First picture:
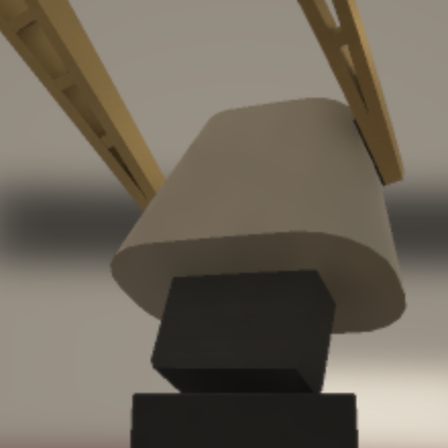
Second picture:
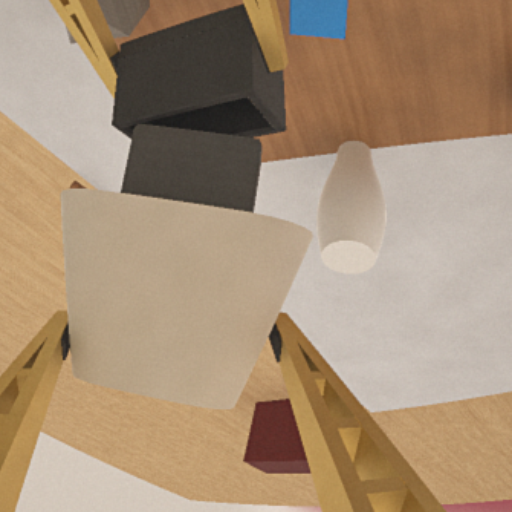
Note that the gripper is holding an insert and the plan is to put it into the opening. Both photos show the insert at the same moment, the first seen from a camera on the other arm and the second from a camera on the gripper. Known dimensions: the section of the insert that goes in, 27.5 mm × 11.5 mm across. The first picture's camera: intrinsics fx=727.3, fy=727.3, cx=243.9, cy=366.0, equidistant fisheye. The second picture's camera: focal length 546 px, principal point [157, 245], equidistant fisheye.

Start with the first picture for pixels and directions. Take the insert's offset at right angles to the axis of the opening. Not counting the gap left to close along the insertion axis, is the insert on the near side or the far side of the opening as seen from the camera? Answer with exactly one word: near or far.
near
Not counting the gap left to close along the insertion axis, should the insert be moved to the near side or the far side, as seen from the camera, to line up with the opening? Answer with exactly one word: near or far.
far
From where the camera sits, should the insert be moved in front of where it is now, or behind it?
behind
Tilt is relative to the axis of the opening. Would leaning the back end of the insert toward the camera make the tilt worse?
No
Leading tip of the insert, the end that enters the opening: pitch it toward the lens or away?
Away
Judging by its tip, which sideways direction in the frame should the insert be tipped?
Right
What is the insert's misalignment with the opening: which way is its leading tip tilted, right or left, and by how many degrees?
Left, 11 degrees
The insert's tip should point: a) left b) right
b
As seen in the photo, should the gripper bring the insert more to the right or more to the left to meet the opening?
It should bring it more to the right.
